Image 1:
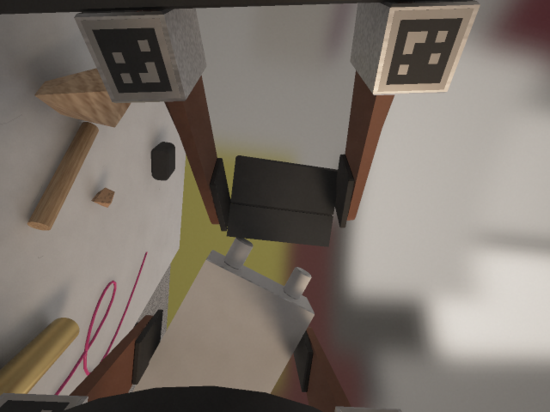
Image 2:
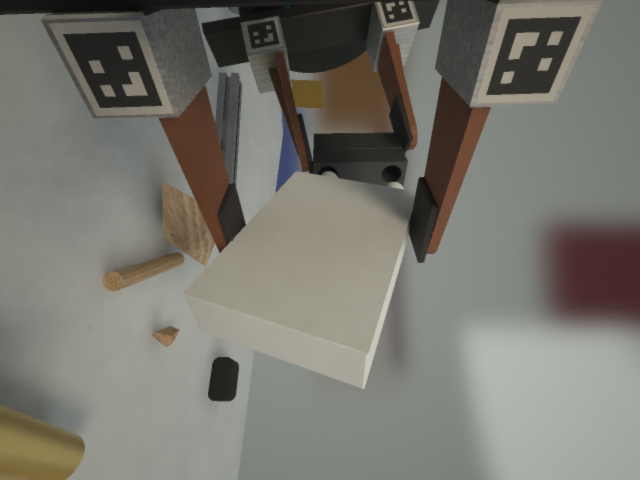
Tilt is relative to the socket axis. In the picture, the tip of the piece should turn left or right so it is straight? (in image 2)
left

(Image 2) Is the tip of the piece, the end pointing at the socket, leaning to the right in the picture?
Yes

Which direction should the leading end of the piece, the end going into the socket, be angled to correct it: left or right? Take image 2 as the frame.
left

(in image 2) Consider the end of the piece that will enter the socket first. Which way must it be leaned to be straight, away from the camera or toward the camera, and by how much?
Toward the camera, 6°

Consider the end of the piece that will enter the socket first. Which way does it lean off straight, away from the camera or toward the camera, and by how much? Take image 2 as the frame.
Away from the camera, 6°

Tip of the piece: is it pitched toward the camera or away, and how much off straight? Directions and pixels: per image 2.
Away, 6°
